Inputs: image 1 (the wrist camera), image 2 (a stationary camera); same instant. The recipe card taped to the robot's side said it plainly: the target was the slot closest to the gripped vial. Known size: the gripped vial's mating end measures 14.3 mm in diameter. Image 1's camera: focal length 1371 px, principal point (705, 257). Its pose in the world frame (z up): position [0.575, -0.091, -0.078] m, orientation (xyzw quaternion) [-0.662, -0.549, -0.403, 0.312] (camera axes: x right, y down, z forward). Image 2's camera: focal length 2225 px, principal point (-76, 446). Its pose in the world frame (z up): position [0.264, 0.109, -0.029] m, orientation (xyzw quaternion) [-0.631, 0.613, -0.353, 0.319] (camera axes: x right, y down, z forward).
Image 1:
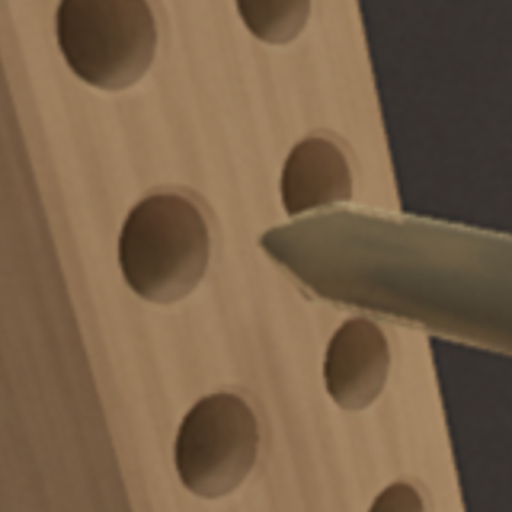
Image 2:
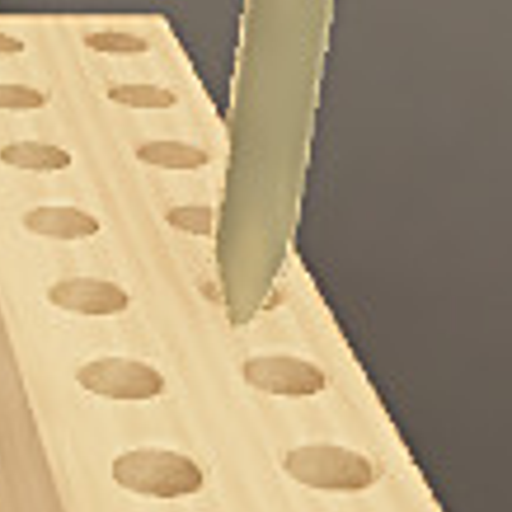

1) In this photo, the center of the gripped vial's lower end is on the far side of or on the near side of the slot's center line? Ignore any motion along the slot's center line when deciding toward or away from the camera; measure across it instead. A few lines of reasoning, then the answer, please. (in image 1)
Image 1: leading end at (265, 238), slot at (172, 248)
Image 2: leading end at (238, 328), slot at (283, 369)
Let g be the gap along the axis, d the offset away from image 1's camera, and s the offset downward in image 1
s ≈ -1.9 mm
In image 1 it looks 12.0 mm out along the axis: 0.64 g + 0.77 d + 0.01 s = 12.0
In image 2 it looks 5.9 mm out along the axis: 0.86 g + 0.5 s = 5.9
Solving: g = 8.0 mm, d = 9.0 mm
Final answer: far side

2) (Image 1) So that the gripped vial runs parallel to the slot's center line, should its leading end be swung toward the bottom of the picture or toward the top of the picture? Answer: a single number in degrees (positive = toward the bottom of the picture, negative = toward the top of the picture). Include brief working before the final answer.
Leading end at (265, 238)
30 mm back along its center line: (431, 276)
If it were straight, that would be at (434, 243)
The difference has a component of 33.1 px toward the bottom of the picture
At about 7.81 px/mm, that's 33.1 / 7.81 = 4.2 mm
Its tail end leans asin(4.2 / 30) = 8° that way, so its leading end points toward the top of the picture
Final answer: 8
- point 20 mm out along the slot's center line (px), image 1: (279, 252)
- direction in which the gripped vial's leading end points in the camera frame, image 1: [-0.86, -0.17, 0.48]
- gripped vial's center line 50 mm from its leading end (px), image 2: (281, 51)
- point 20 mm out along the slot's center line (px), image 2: (300, 271)
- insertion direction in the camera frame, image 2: [-0.05, 0.84, 0.55]
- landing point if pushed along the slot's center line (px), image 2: (232, 366)
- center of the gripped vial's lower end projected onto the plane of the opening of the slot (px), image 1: (225, 237)
